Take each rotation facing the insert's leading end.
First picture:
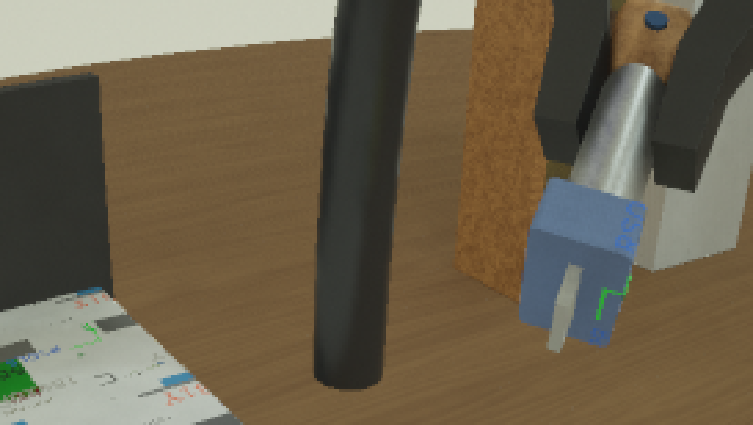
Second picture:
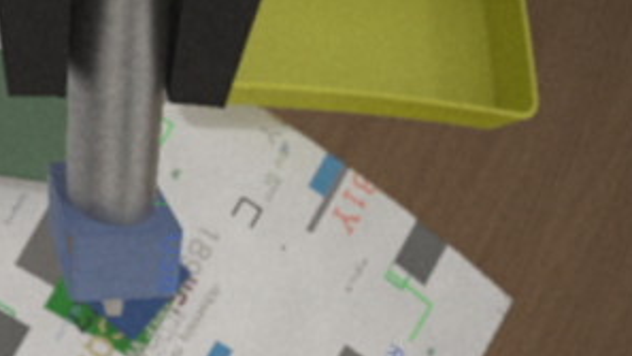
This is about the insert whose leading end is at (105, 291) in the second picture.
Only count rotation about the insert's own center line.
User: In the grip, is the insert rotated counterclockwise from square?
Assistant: No
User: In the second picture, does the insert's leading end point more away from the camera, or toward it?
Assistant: Away
